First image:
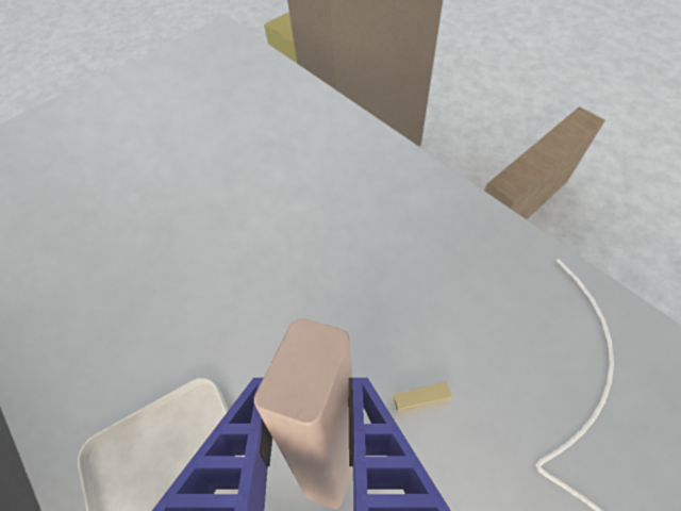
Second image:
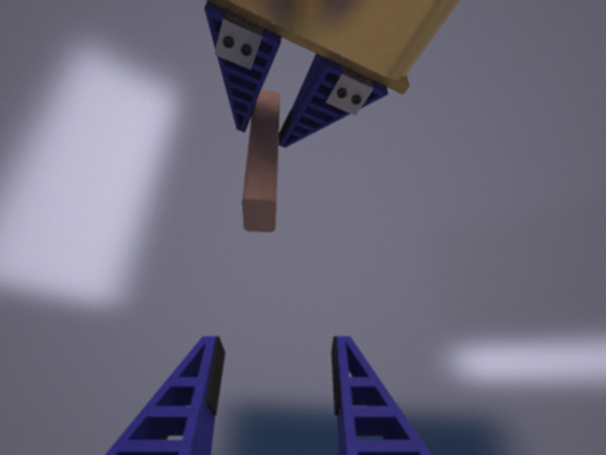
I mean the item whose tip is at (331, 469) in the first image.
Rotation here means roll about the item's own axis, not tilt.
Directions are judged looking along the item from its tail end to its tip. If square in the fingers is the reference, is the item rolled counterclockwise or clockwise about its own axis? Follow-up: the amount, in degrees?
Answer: 19 degrees clockwise
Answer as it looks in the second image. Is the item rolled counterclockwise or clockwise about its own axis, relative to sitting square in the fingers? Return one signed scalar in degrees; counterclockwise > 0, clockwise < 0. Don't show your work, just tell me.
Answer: 19
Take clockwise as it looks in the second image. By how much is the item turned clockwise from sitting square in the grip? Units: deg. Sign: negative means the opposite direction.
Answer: -19
